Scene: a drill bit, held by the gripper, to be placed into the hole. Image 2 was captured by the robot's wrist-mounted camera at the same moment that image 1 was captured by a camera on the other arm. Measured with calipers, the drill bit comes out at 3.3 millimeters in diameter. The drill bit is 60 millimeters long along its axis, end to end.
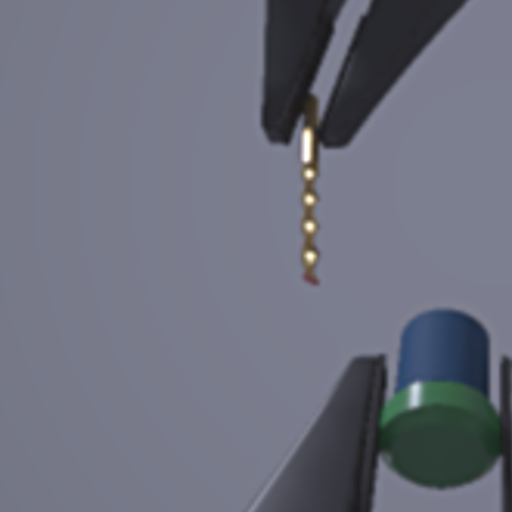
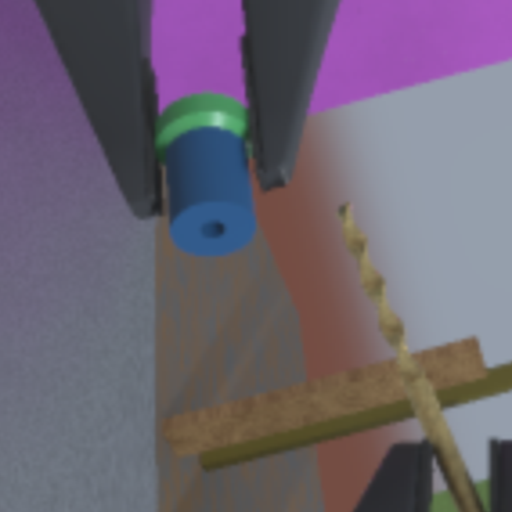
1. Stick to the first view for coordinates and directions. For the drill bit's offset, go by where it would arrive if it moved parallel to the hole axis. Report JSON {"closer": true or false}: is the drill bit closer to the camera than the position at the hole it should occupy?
{"closer": true}
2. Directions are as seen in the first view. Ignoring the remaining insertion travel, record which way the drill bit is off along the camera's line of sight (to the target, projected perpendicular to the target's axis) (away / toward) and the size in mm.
Toward, 2.7 mm
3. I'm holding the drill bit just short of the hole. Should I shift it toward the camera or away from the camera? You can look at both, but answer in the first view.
I should shift it away from the camera.
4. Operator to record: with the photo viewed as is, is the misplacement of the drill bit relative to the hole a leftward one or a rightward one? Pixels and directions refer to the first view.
Leftward
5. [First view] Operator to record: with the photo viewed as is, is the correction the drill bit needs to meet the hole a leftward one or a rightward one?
Rightward
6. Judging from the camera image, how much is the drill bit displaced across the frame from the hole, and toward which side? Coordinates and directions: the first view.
22.1 mm toward the left
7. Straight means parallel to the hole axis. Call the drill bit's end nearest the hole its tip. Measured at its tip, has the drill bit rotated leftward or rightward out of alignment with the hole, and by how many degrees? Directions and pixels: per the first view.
Rightward, 9°
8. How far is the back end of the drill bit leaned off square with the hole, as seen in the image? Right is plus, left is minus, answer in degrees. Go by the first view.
-9°
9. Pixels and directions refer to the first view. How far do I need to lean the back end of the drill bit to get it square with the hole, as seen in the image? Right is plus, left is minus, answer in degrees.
9°
